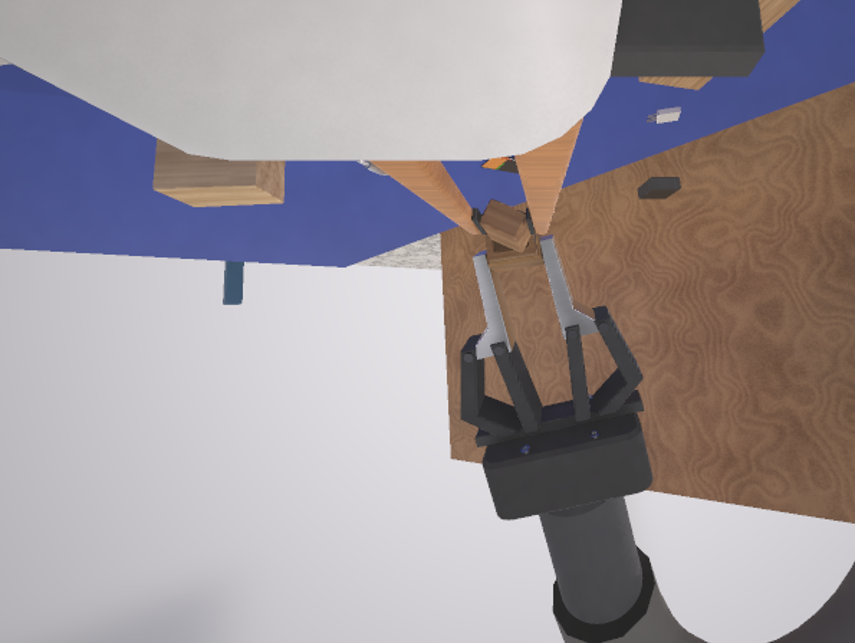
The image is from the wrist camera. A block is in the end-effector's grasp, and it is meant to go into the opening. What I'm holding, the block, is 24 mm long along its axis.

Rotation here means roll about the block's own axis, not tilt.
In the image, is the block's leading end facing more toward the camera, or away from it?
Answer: Away
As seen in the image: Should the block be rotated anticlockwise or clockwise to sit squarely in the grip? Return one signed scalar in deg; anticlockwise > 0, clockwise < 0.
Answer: 24
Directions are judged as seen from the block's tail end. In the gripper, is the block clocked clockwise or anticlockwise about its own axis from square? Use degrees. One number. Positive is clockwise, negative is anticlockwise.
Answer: 24
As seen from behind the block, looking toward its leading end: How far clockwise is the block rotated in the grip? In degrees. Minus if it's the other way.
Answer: 24
